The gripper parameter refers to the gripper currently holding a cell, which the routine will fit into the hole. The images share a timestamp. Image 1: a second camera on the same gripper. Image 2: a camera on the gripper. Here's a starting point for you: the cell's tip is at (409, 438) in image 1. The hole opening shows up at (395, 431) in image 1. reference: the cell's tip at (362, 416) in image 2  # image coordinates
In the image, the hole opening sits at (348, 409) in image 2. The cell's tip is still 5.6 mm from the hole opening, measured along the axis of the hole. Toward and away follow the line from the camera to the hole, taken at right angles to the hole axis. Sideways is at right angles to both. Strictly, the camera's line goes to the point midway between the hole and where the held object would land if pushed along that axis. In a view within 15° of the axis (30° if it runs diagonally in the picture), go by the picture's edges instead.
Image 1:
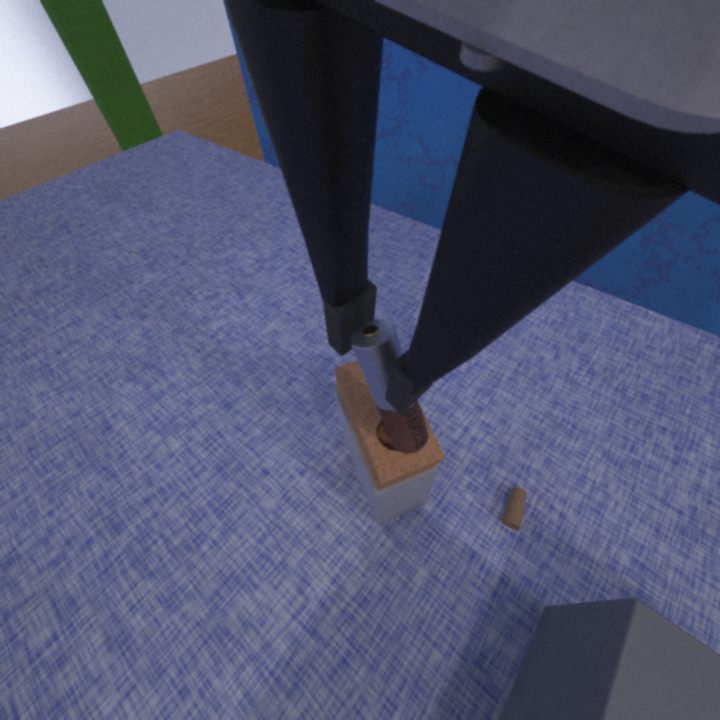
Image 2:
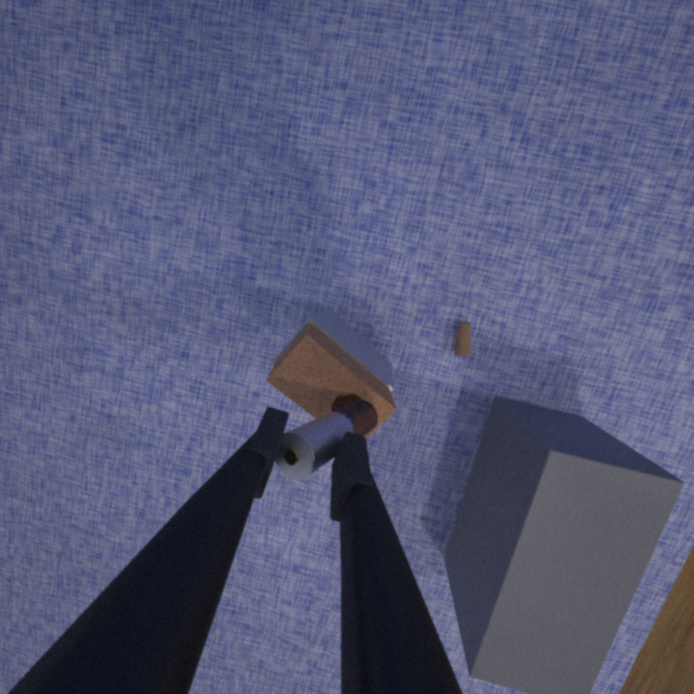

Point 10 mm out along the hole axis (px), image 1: (397, 425)
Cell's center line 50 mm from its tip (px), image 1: (382, 361)
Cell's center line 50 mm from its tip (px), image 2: (314, 444)
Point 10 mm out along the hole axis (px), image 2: (348, 417)
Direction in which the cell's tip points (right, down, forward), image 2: [0.44, -0.05, 0.89]
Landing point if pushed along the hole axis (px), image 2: (361, 411)
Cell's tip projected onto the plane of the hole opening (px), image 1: (408, 440)

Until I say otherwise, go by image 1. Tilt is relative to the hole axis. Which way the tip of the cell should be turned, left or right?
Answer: It should be turned to the left.

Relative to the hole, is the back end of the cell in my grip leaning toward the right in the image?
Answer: No

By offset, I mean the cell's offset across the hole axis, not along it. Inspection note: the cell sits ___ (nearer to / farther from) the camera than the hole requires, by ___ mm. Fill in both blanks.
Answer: Nearer to, 1 mm

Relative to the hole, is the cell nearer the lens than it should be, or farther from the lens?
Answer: Nearer

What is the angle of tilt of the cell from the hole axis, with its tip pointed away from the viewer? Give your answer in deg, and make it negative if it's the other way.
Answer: -13.6

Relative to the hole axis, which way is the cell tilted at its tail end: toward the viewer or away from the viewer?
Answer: Away

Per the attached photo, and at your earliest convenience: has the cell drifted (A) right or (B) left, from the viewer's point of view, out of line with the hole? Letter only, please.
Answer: A
